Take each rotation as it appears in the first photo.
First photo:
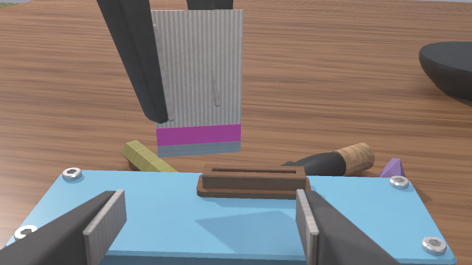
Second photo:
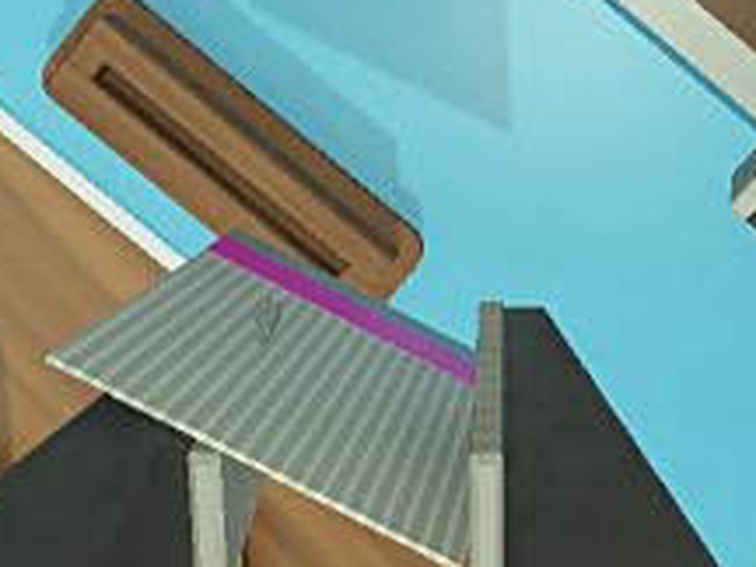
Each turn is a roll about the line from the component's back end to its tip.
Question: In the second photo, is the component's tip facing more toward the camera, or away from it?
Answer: Away

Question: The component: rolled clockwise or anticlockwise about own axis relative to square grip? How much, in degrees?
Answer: Clockwise, 27°

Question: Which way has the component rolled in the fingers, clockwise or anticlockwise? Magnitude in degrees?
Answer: Clockwise, 27°
